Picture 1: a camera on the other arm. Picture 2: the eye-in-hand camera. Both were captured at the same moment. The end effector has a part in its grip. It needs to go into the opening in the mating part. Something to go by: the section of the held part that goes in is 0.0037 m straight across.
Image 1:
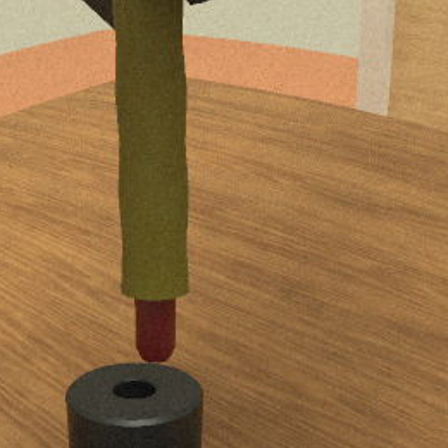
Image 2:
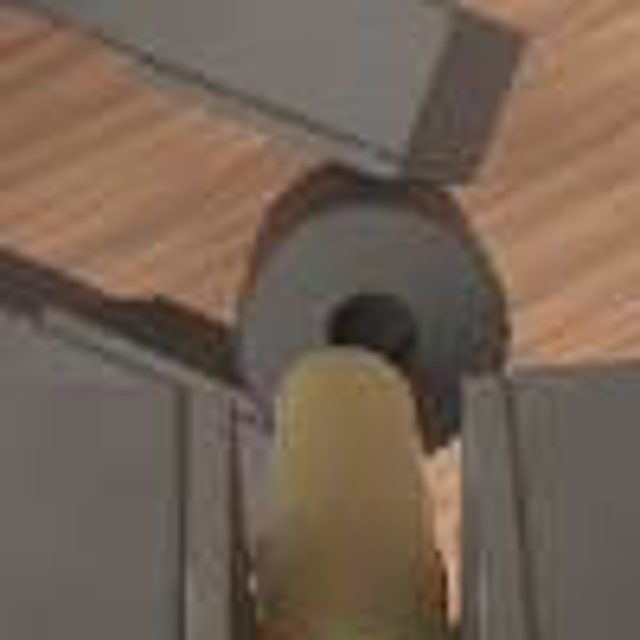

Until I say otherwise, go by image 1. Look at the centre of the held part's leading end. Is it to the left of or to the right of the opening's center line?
right
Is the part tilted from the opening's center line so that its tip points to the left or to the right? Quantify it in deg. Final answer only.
0°
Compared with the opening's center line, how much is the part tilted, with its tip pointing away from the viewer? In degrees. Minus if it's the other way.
0
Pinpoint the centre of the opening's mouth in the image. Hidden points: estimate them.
x=134, y=388
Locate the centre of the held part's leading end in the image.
x=155, y=357
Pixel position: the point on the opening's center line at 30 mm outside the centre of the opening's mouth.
x=125, y=70
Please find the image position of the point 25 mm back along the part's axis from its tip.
x=150, y=84
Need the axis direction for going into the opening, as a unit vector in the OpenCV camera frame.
[0.04, 0.97, 0.26]
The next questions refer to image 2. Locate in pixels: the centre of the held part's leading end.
x=342, y=384
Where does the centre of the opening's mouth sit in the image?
x=372, y=337
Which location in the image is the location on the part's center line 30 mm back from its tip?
x=351, y=565
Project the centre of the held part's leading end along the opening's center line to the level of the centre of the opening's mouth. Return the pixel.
x=342, y=369
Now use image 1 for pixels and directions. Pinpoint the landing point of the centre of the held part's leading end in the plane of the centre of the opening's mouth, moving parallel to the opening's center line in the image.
x=155, y=391
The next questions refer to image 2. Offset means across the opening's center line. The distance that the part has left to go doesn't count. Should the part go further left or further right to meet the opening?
right
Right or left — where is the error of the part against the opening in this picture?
Left
